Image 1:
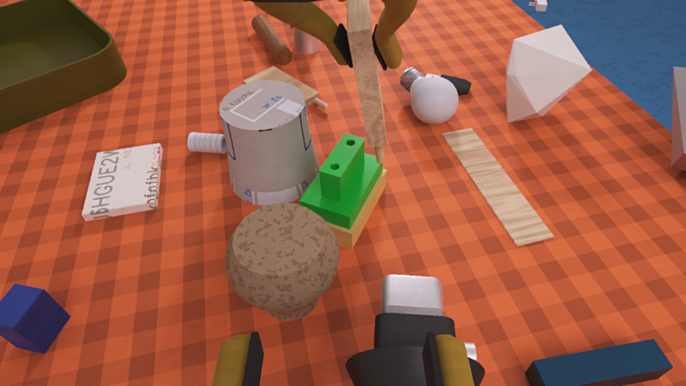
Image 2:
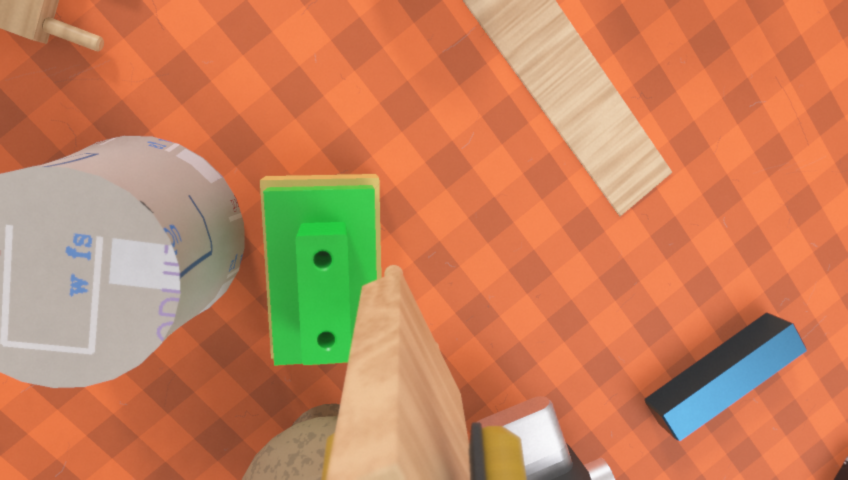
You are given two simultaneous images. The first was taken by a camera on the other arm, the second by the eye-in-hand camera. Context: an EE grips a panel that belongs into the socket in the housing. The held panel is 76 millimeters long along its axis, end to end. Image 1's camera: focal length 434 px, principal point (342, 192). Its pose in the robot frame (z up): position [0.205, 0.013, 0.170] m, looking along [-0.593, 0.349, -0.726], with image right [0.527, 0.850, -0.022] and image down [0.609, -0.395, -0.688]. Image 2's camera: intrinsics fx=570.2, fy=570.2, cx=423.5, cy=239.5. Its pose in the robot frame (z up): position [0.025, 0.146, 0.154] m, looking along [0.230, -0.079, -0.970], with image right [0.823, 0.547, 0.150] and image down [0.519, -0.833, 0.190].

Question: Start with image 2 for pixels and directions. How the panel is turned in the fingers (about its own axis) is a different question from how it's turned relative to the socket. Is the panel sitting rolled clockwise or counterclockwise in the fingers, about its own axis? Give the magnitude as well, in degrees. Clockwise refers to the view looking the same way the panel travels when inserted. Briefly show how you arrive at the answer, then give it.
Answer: Across its tip, its midline runs from (404, 313) to (420, 307)
Square in the fingers, that would run from (403, 310) to (421, 310)
So it's rolled about 24° counterclockwise
Final answer: Counterclockwise, 24°

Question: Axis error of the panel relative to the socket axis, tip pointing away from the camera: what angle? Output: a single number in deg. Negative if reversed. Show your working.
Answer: If it were straight, the panel would be seen about 20° from end-on
It's seen about 25° from end-on
Its tail end leans 25 - 20 = 5° away from the camera, so its tip points towards the camera
Final answer: -5

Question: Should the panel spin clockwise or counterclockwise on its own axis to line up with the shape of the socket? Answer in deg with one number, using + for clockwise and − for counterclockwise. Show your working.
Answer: Across its tip, its midline runs from (404, 313) to (420, 307)
Matched to the socket, that would run from (403, 310) to (421, 310)
So it's rolled about 24° counterclockwise
Final answer: 24

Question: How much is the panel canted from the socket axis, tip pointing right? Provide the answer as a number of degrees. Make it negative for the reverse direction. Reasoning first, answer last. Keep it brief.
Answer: Tip at (412, 310)
50 mm back along its center line: (416, 442)
If it were straight, that would be at (453, 407)
The difference has a component of 41.7 px left
At about 6.2 px/mm, that's 41.7 / 6.2 = 6.7 mm
Its tail end leans asin(6.7 / 50) = 8° that way, so its tip points right
Final answer: 8
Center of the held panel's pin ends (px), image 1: (379, 146)
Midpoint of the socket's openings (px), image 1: (342, 154)
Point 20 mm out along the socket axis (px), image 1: (341, 125)
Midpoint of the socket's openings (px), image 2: (324, 300)
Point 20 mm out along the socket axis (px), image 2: (322, 326)
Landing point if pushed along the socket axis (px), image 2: (406, 295)
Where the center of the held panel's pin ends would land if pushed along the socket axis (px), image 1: (378, 163)
